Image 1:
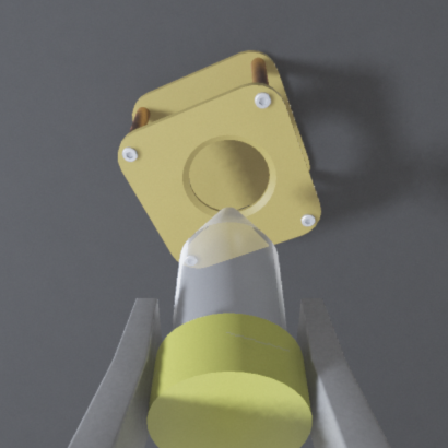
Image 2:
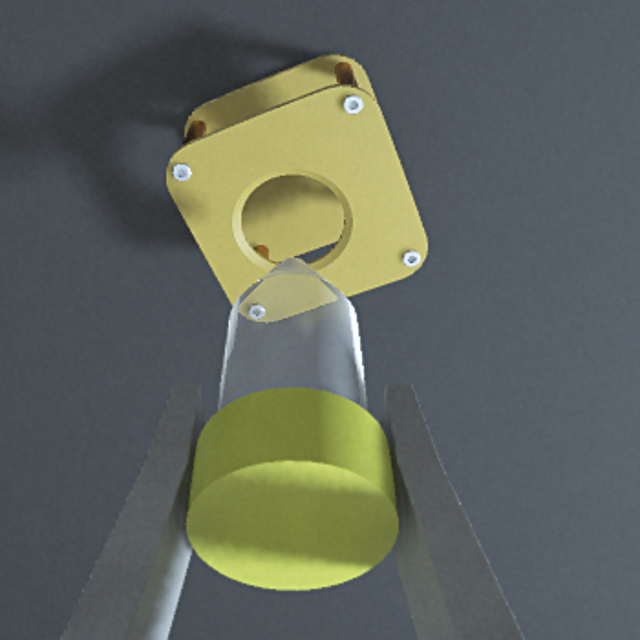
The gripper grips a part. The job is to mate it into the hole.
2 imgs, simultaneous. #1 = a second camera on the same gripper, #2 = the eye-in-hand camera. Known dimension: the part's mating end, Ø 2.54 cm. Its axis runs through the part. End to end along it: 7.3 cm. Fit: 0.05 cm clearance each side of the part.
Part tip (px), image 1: (229, 216)
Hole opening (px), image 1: (229, 179)
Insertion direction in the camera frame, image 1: [0.00, -0.63, 0.77]
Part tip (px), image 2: (292, 269)
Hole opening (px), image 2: (292, 224)
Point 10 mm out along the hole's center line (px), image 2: (292, 243)
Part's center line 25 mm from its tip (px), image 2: (292, 335)
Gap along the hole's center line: 22 mm
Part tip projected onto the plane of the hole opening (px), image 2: (292, 224)
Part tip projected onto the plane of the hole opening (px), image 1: (229, 179)

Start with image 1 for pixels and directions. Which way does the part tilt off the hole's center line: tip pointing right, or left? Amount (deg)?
0°
